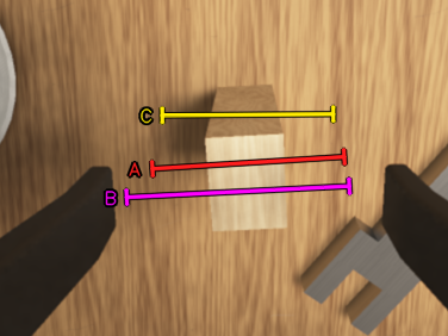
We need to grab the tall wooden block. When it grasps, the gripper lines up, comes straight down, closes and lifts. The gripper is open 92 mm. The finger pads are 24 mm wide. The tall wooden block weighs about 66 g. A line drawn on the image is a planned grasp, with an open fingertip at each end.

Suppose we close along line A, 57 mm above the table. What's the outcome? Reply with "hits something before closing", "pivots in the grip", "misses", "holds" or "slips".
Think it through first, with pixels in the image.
Open fingertips: (152, 168) and (344, 156)
Way in: clear.
The fingers overlap it by 20 mm from their tips.
Width at the pads: 32 mm
Once gripped, the pads press on it head-on.
Weight: about 66 g
Center of mass: (247, 146), 0 mm horizontally from the middle of where it's gripped
The pads can hold that.
Answer: holds
